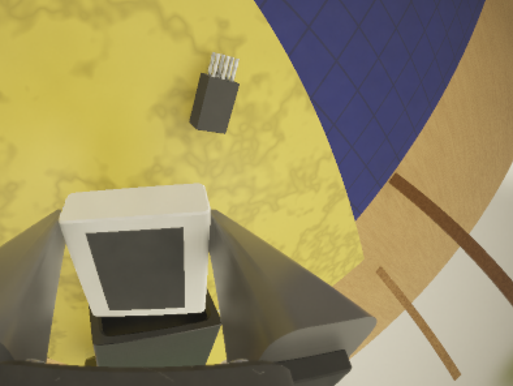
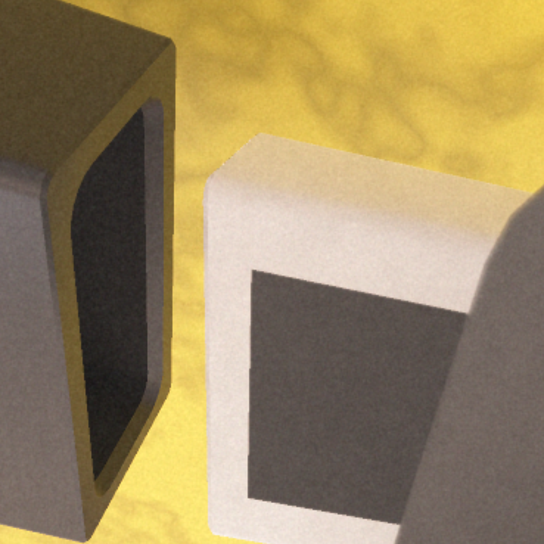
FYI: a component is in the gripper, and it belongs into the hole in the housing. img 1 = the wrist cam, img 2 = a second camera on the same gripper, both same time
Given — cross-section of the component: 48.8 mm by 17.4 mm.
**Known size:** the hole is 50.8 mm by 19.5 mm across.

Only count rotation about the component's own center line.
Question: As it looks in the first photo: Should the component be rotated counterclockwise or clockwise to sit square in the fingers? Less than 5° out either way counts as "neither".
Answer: neither

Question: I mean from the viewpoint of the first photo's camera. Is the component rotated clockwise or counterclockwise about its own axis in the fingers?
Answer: Clockwise
